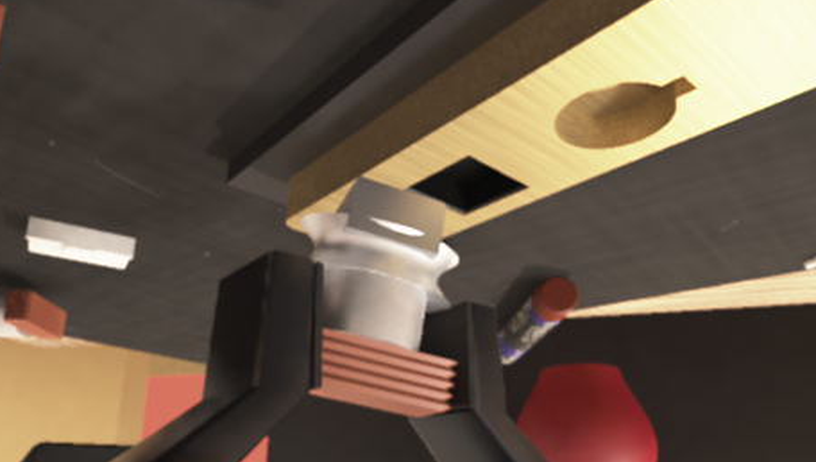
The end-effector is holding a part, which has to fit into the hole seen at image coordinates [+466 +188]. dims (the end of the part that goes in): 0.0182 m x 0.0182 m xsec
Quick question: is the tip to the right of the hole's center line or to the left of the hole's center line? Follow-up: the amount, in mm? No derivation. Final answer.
Left, 17 mm

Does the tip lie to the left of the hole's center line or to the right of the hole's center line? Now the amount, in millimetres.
Left, 17 mm

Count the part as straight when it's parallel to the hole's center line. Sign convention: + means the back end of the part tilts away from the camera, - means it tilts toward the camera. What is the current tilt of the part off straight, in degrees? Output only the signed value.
-2.2

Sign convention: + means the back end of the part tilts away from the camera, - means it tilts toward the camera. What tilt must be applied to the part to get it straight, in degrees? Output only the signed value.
+2.2

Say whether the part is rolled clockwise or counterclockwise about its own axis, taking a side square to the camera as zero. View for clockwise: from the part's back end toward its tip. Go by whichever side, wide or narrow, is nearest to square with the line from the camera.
Clockwise

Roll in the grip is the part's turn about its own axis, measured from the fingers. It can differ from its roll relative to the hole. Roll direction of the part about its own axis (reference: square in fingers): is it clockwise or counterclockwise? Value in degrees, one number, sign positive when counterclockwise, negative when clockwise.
21.0

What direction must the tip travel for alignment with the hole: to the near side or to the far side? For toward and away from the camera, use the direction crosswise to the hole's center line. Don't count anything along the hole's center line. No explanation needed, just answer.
Far side

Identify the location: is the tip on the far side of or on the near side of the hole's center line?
Near side

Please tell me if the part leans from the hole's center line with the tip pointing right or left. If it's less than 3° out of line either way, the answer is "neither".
Right

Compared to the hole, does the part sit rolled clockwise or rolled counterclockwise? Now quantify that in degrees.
Counterclockwise, 20.6°

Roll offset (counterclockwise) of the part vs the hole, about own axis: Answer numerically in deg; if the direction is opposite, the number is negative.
20.6
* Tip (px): (387, 207)
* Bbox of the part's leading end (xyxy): [335, 175, 444, 235]
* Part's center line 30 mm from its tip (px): (361, 350)
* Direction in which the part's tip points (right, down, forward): [0.17, -0.95, 0.27]
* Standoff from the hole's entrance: 12 mm
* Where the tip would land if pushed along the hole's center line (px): (389, 154)
